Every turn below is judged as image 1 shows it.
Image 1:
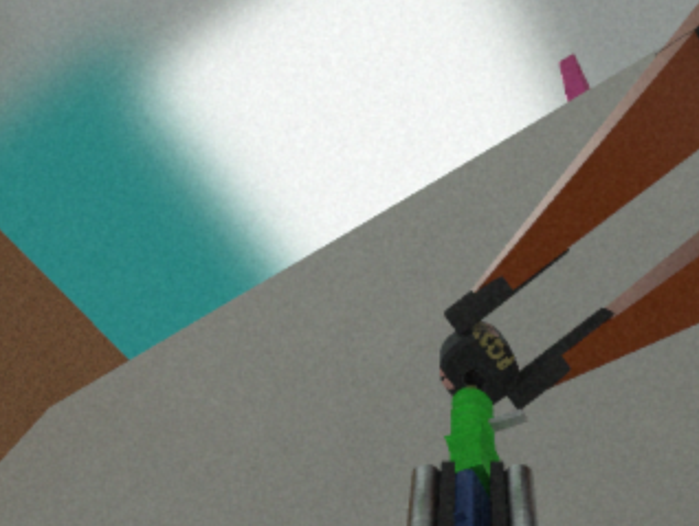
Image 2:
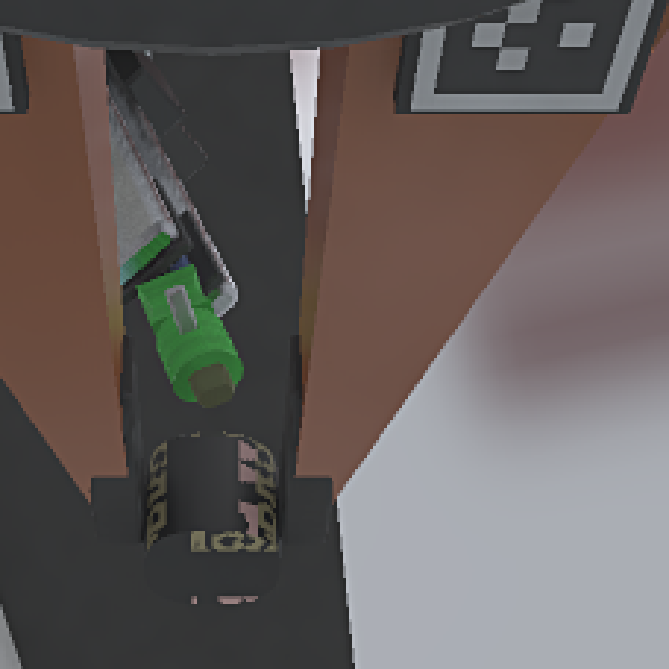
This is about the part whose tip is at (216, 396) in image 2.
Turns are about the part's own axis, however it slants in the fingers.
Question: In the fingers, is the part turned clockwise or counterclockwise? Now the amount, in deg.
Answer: counterclockwise, 23°
